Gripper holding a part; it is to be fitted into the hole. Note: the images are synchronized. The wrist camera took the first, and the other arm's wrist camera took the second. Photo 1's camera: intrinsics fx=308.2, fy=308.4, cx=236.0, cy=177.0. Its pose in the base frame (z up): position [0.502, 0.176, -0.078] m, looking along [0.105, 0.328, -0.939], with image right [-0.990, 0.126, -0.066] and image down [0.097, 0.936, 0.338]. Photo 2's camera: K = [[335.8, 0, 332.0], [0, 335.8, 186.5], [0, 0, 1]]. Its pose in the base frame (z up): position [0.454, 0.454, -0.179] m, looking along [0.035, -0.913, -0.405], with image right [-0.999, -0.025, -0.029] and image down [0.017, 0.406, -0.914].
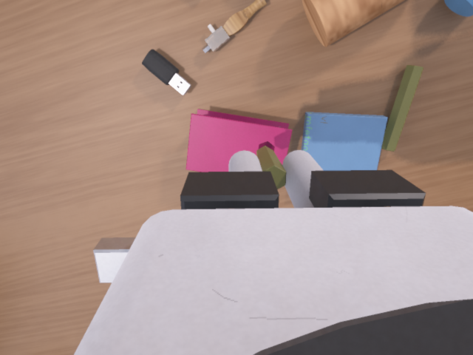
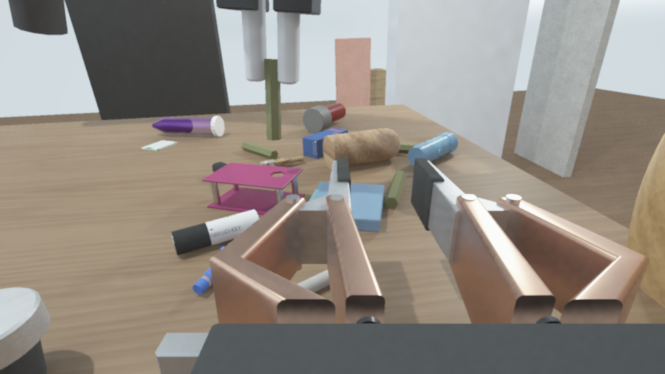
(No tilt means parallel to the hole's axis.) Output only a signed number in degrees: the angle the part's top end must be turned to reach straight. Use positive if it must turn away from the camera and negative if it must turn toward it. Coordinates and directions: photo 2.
-4.8
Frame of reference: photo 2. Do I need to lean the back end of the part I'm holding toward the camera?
Yes.
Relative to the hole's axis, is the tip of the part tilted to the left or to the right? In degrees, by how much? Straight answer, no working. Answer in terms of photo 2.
left, 4.4°
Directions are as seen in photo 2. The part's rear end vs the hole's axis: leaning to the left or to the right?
right
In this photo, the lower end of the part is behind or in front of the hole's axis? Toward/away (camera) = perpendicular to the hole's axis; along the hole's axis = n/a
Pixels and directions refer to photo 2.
behind
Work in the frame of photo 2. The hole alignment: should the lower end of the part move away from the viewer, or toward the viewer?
toward
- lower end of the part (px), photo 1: (264, 155)
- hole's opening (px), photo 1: (266, 149)
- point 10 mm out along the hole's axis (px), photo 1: (266, 154)
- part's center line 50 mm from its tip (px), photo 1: (273, 176)
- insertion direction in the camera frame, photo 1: [0.07, -0.34, 0.94]
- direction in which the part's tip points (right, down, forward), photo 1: [0.02, -0.24, 0.97]
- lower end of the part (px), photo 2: (274, 139)
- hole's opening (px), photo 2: (278, 174)
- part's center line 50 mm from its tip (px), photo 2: (272, 64)
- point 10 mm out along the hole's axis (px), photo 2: (276, 161)
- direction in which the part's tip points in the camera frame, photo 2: [-0.03, 0.95, 0.32]
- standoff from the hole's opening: 25.2 mm
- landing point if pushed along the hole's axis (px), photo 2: (277, 172)
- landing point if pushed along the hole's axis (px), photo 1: (263, 144)
